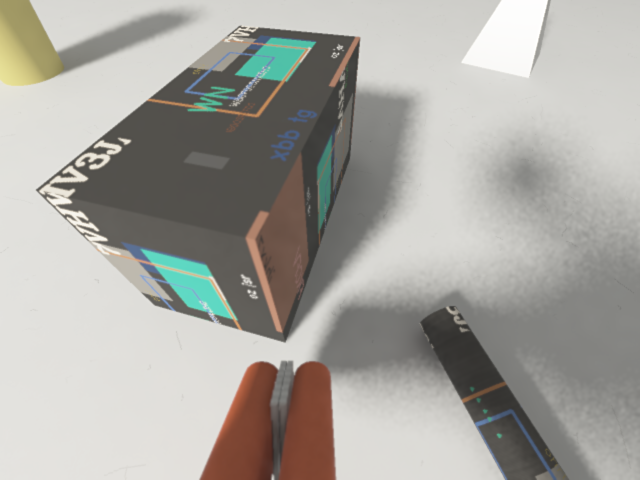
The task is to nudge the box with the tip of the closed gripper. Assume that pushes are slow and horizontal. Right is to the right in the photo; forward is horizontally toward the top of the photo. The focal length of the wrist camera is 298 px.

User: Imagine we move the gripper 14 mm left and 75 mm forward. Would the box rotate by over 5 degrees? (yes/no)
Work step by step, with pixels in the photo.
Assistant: The push goes from (288, 396) to (267, 209).
In the photo, it goes mostly up.
The center of mass is at (260, 167). Projected to the push's height, it's at (263, 182).
The push's line passes through the center of mass.
Pushing up, through the center of mass, slides it with almost no turn.
Answer: no
